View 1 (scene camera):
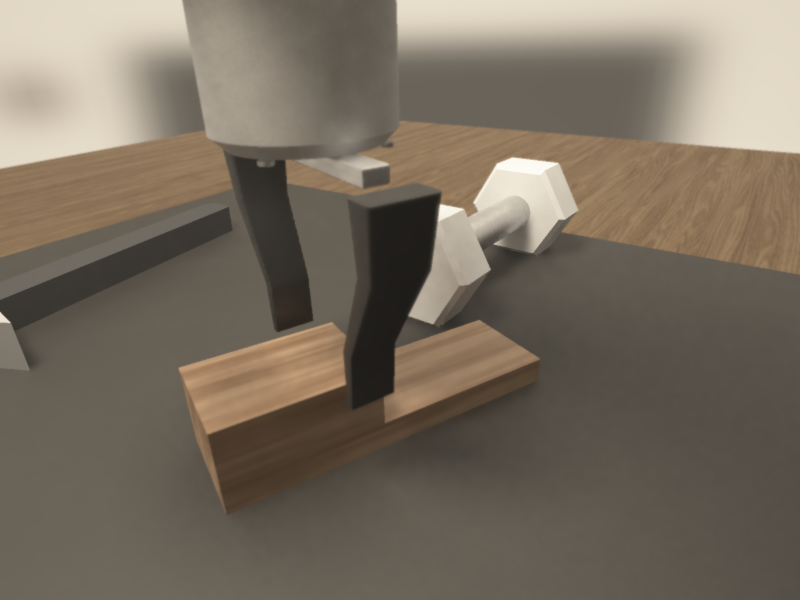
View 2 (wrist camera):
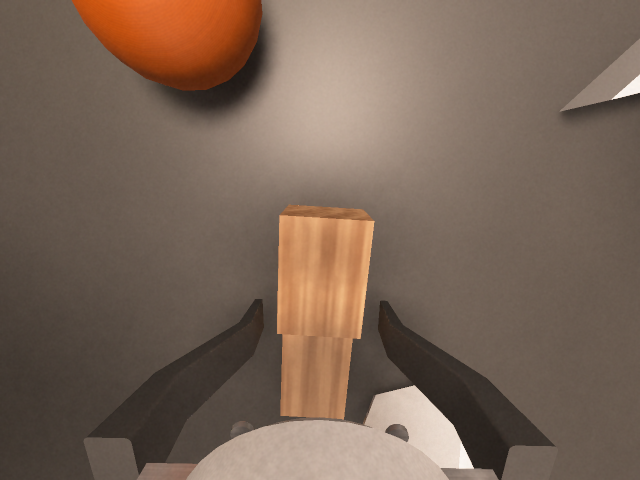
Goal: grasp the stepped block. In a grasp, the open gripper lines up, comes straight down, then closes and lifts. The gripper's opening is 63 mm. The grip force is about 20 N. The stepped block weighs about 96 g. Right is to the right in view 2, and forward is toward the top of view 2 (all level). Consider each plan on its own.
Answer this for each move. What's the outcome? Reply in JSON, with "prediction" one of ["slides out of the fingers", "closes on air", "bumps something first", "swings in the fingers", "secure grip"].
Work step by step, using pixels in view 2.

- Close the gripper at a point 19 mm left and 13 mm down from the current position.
Open fingertips: (235, 301) and (341, 303)
Their height above the table: 22 mm
Way in: a finger hits the stepped block at (350, 301).
Answer: {"prediction": "bumps something first"}

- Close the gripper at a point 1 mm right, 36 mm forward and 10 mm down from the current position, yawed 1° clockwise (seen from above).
Open fingertips: (264, 244) and (380, 248)
Their height above the table: 25 mm
Way in: clear.
The fingers overlap it by 12 mm from their tips.
Width at the pads: 46 mm
Once gripped, the pads press on it head-on.
Weight: about 96 g
Center of mass: (320, 299), 38 mm horizontally from the middle of where it's gripped
The pads can hold that.
Answer: {"prediction": "secure grip"}
